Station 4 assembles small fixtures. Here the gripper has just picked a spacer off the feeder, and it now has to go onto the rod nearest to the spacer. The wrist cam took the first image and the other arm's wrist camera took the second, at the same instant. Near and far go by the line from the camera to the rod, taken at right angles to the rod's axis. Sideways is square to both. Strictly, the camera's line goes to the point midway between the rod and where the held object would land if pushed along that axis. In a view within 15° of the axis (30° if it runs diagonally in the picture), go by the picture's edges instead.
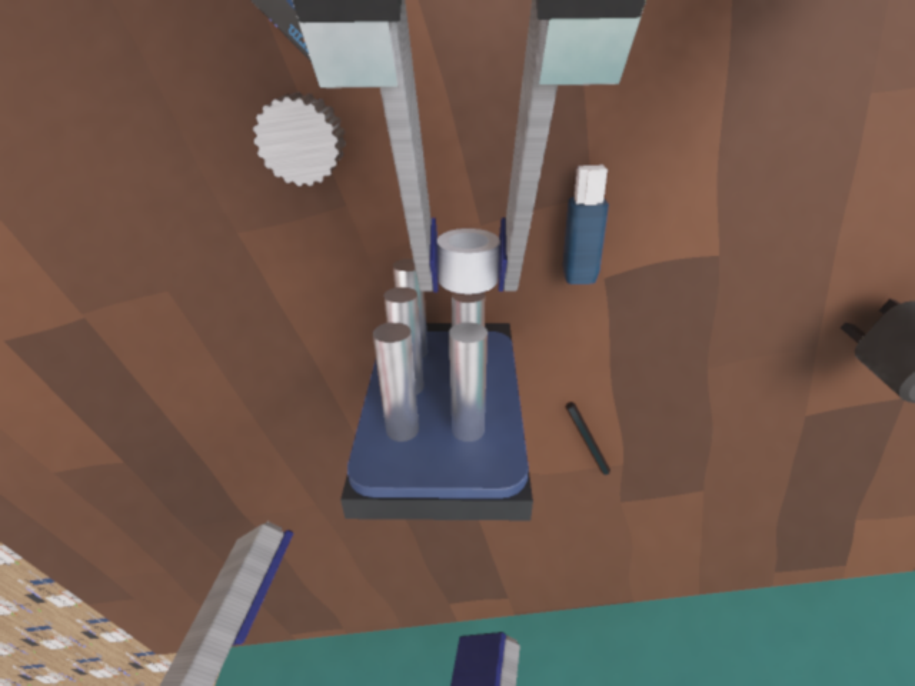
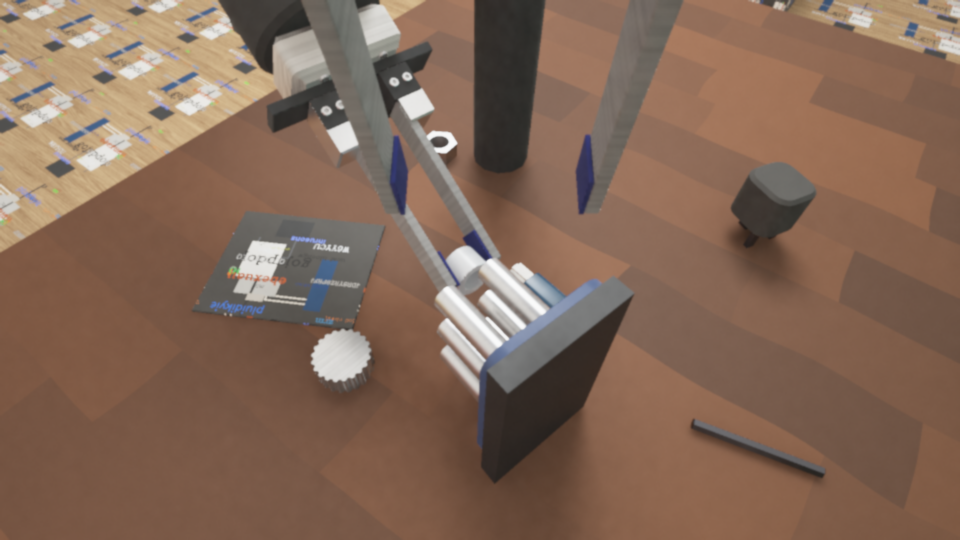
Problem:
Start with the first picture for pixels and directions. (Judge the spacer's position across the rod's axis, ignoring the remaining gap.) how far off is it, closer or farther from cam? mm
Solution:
closer, 6 mm

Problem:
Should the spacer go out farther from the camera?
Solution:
Yes

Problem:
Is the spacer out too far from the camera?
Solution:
No
